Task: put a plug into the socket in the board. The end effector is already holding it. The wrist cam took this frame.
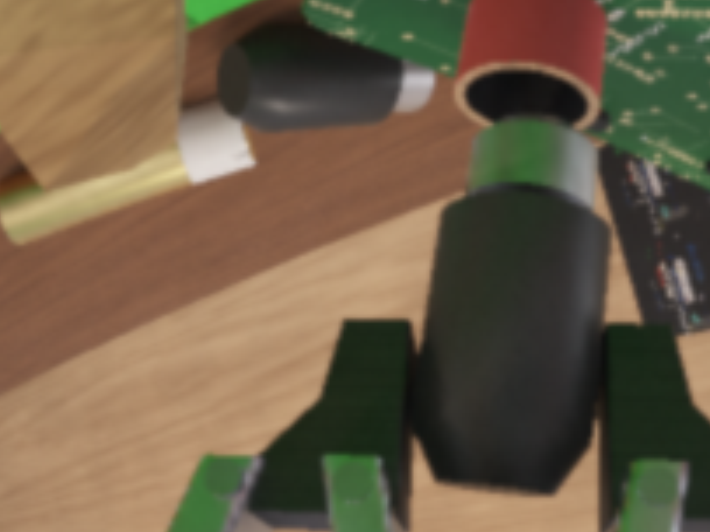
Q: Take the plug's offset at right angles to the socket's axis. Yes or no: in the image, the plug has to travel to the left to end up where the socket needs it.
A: Yes
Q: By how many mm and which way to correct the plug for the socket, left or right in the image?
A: 2.2 mm left
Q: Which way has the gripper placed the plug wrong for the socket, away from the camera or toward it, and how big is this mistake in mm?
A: Toward the camera, 2.5 mm.
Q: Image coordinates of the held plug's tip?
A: (537, 135)
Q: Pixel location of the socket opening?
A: (526, 101)
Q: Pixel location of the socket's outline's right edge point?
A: (588, 110)
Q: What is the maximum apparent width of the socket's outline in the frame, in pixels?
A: 126 px
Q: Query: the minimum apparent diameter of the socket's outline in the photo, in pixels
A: 62 px
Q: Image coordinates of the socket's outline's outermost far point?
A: (523, 130)
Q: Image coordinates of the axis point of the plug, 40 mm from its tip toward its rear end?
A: (502, 421)
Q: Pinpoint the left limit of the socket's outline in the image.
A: (463, 94)
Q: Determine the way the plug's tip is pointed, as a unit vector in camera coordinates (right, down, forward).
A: [0.11, -0.98, 0.17]
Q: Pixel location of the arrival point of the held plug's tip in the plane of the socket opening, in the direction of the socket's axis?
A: (542, 94)
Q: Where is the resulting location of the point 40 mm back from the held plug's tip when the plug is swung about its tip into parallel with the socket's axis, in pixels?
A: (502, 421)
